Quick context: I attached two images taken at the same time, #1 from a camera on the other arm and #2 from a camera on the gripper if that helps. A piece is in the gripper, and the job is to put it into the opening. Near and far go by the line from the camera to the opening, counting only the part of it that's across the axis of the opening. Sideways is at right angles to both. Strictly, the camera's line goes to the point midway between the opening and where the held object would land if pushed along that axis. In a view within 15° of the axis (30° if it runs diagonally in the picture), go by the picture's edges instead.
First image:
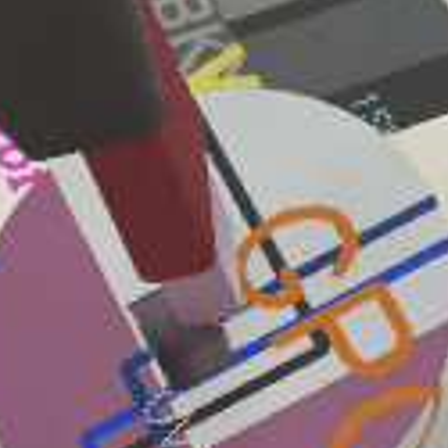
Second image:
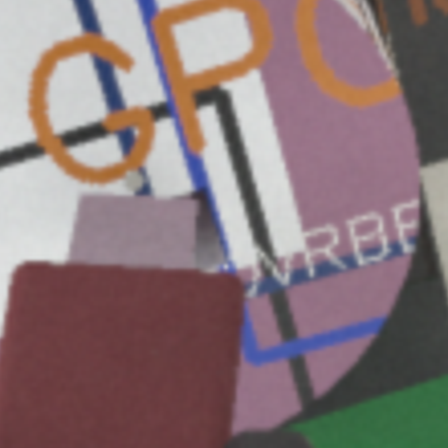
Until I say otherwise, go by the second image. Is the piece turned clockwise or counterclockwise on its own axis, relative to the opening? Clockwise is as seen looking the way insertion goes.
clockwise
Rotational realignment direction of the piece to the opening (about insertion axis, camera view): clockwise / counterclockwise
counterclockwise
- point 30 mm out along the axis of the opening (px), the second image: [162, 391]
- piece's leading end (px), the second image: [137, 227]
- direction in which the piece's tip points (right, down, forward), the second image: [0.08, -0.58, 0.81]
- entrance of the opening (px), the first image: [182, 332]
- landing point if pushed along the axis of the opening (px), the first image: [222, 307]
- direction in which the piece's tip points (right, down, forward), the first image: [0.28, 0.35, 0.89]
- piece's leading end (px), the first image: [209, 279]
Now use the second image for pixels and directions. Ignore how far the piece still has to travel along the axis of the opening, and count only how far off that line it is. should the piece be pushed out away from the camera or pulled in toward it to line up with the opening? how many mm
pushed out away from the camera, 5 mm
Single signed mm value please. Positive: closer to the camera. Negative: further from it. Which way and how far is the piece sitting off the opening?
5
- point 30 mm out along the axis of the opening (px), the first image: [113, 199]
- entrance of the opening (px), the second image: [155, 245]
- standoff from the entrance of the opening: 7 mm
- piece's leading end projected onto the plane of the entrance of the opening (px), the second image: [136, 199]
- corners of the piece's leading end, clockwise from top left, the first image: [177, 246], [233, 233], [242, 314], [184, 326]
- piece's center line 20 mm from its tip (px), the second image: [124, 325]
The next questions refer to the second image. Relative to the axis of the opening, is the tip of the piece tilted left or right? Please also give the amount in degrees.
4° right
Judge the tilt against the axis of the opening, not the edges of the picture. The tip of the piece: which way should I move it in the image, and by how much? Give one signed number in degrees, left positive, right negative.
4°
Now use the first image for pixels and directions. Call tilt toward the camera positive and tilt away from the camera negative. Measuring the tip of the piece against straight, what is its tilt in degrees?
+4°
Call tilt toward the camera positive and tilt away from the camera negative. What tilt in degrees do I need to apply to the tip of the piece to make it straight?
-4°
